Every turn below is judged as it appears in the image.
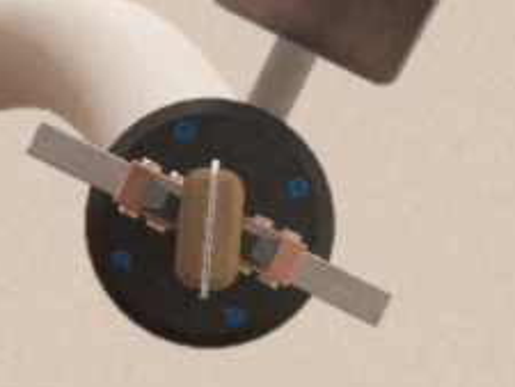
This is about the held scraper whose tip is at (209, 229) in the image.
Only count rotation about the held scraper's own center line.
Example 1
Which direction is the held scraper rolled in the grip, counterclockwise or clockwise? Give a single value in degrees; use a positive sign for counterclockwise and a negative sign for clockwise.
21
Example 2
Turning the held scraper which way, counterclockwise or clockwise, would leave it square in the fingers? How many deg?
Clockwise, 21 degrees
